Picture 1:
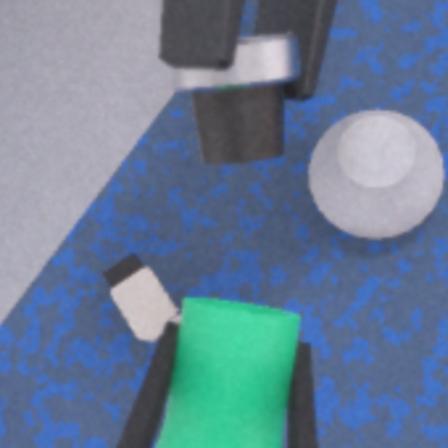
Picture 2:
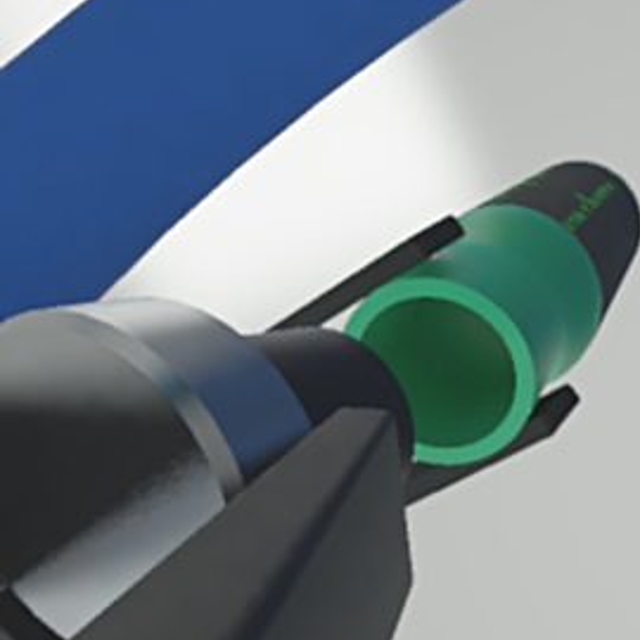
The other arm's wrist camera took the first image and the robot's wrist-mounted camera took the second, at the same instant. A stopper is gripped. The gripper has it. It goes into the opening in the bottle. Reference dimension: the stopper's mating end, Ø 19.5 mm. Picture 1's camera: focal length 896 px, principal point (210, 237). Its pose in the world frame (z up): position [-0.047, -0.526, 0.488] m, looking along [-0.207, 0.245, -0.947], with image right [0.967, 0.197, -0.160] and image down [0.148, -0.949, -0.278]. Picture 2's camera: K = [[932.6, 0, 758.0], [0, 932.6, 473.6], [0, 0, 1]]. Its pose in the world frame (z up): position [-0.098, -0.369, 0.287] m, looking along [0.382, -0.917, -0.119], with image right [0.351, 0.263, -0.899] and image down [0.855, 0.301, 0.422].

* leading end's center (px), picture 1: (243, 156)
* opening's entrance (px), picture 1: (242, 307)
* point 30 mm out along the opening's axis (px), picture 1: (263, 165)
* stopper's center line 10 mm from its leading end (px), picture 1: (238, 110)
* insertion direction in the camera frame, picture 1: [-0.15, 0.99, 0.00]
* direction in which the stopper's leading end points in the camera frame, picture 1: [0.11, 0.97, 0.22]
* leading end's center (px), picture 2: (334, 421)
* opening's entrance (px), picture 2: (436, 375)
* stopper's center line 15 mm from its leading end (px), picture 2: (200, 466)
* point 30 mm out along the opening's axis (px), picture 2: (348, 466)
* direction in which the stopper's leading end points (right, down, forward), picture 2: [0.30, -0.29, 0.91]
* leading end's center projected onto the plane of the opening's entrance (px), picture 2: (432, 334)
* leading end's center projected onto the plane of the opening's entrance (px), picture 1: (221, 302)
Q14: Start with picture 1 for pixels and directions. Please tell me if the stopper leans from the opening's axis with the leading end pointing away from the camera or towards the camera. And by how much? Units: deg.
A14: 14 degrees away
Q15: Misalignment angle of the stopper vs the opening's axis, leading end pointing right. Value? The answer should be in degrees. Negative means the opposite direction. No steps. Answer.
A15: +14
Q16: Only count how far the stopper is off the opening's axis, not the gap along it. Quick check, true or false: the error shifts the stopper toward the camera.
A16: False
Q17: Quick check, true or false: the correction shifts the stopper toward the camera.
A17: True
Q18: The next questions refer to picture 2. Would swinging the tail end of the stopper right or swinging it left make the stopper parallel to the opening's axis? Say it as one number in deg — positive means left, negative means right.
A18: -19
